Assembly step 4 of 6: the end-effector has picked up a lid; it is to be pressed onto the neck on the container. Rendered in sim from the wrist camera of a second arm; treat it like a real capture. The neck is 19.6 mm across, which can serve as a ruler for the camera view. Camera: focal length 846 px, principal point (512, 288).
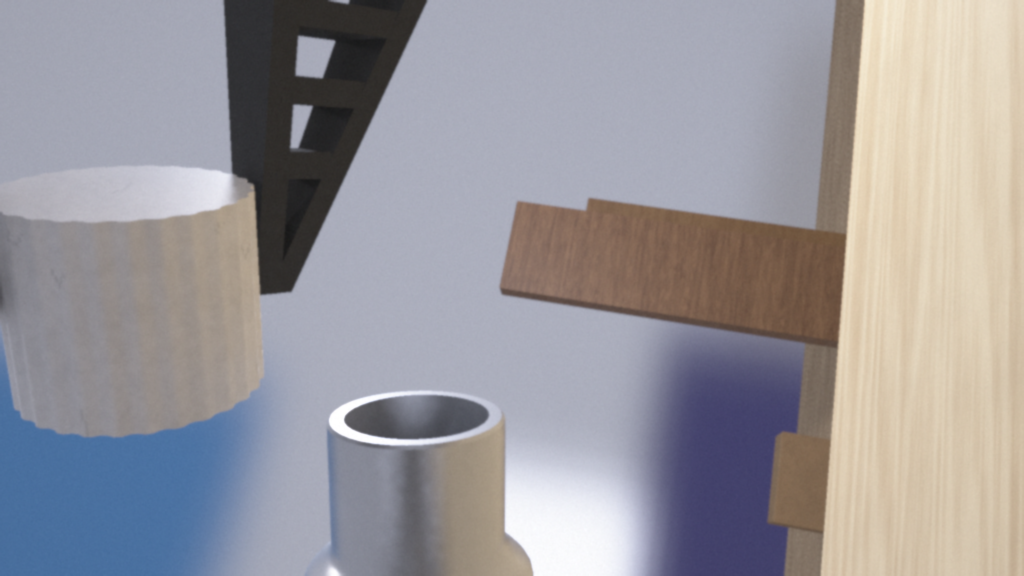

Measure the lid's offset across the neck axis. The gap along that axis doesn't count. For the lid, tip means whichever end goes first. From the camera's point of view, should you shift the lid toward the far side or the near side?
The near side

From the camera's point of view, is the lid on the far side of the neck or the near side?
The far side

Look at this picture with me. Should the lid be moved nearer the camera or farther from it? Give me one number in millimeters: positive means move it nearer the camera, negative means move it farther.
+14.1 mm

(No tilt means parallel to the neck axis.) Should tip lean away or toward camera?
toward

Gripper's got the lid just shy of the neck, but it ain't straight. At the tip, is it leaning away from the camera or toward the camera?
Away

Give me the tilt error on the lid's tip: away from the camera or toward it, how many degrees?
Away from the camera, 10°

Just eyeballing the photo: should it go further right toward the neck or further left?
It should go further right.
